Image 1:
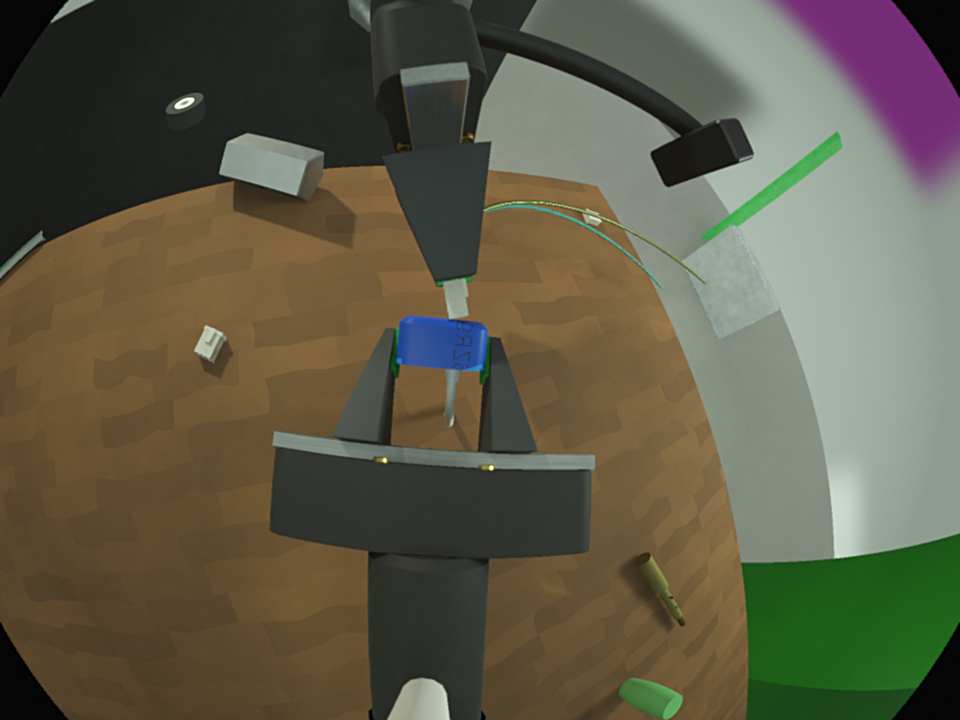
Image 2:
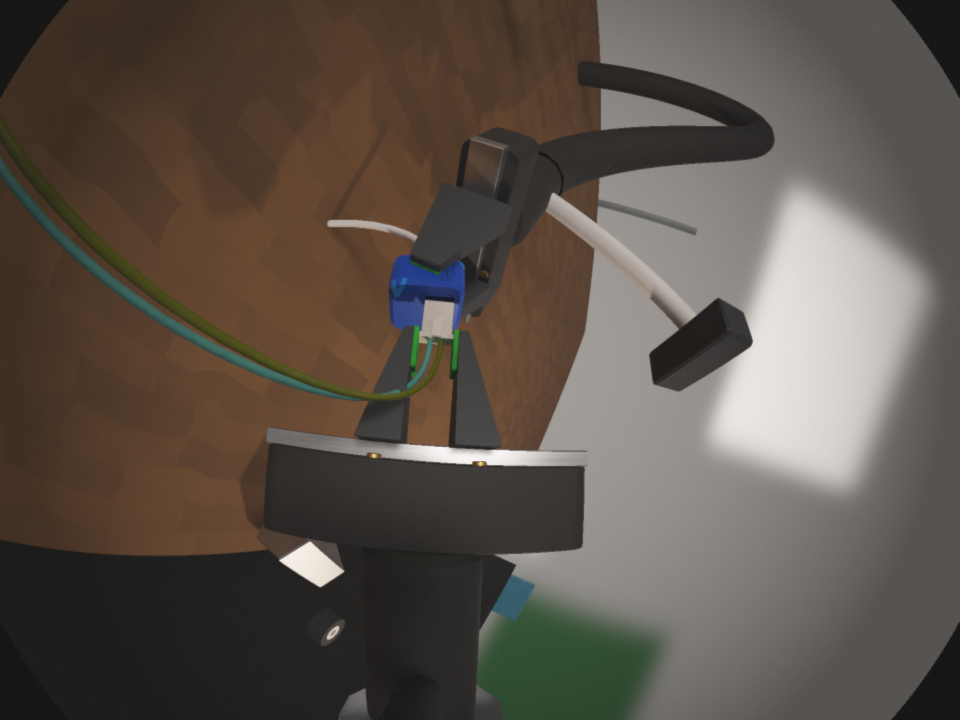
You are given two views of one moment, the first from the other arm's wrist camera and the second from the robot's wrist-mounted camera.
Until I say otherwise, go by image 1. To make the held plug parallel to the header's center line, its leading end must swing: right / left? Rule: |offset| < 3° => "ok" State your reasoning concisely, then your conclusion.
Leading end at (458, 318)
10 mm back along its center line: (453, 290)
If it were straight, that would be at (461, 290)
The difference has a component of 7.4 px left
At about 2.78 px/mm, that's 7.4 / 2.78 = 2.7 mm
Its rear end leans asin(2.7 / 10) = 16° that way, so its leading end points right
=> left
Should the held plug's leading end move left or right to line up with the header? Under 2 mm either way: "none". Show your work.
Leading end at (458, 318), header at (458, 321)
Gap along the axis ≈ 1.2 mm
Pushed straight in, it lands at (458, 321)
Its miss has a component of 0.0 px right
Scale that way ≈ 2.77 px/mm
Offset = 0.0 / 2.77 = 0.0 mm
=> none
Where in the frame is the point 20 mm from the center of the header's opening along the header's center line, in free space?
(463, 266)
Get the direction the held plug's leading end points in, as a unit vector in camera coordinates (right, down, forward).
[0.16, 0.98, 0.13]
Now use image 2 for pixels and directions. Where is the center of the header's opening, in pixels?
(439, 302)
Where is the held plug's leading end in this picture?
(439, 304)
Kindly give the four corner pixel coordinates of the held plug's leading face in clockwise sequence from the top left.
(425, 299), (454, 302), (452, 310), (425, 307)
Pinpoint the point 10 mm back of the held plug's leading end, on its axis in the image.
(437, 327)
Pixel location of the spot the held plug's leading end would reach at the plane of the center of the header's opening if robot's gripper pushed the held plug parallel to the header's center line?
(439, 302)
